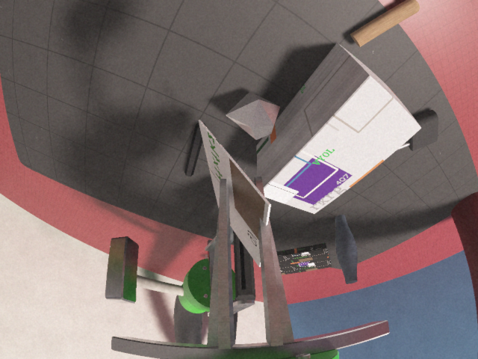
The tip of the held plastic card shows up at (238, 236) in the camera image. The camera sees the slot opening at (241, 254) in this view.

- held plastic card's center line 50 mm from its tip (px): (234, 201)
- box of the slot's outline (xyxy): [238, 222, 245, 289]
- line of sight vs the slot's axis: 16°
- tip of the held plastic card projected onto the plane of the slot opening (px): (239, 246)
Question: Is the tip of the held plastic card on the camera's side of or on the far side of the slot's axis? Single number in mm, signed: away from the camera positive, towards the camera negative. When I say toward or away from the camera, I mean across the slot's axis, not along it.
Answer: 7
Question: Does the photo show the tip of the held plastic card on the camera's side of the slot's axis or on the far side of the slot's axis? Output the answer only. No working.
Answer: far side
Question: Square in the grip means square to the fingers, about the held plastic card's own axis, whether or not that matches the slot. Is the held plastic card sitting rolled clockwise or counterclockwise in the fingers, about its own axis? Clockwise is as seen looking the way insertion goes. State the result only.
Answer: counterclockwise
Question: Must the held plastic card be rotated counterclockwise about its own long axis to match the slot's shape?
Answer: no
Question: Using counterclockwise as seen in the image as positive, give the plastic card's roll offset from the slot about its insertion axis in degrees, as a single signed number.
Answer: 30
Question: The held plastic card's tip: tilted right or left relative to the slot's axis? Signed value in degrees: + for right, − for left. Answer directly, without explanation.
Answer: 0
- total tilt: 1°
